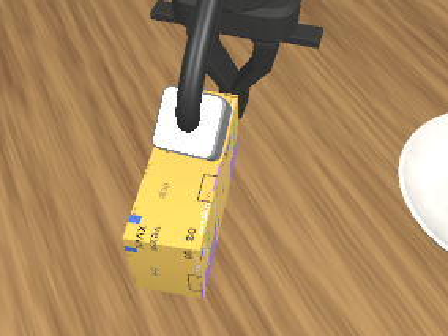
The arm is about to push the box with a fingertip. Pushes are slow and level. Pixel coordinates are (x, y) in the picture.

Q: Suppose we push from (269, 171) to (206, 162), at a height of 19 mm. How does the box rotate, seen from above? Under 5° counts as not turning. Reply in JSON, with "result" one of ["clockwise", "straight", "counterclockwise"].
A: {"result": "counterclockwise"}
